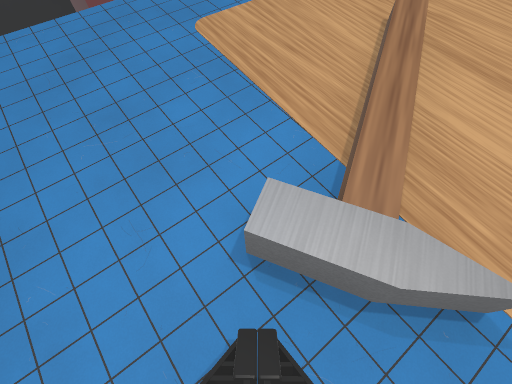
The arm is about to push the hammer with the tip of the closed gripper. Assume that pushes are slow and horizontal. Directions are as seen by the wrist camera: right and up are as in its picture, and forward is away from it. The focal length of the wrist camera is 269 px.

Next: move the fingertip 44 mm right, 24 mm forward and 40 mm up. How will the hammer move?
It slides along with almost no turn.

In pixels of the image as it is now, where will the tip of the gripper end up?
(351, 225)

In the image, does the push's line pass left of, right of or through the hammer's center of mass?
Through it

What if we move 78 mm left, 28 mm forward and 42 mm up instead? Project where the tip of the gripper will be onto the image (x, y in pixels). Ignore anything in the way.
(93, 220)
